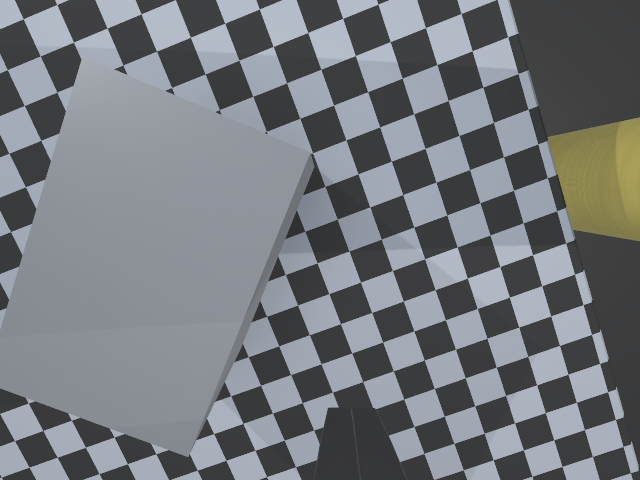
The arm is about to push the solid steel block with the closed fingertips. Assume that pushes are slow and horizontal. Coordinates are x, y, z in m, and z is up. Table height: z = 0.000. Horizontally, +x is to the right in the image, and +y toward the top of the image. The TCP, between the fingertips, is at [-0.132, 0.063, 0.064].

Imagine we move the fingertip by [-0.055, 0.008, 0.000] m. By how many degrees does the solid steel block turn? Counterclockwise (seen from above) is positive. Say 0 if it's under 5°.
-19
